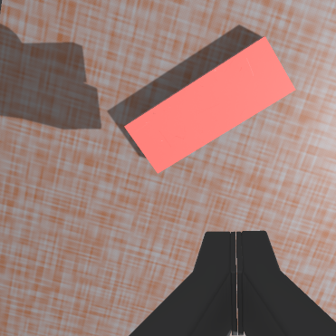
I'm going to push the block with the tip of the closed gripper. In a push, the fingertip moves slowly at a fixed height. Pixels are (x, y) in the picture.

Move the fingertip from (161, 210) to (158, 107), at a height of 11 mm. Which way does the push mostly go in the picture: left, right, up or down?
up

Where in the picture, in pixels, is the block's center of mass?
(209, 105)

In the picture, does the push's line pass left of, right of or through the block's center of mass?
Left of it

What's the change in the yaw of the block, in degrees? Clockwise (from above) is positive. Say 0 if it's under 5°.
33
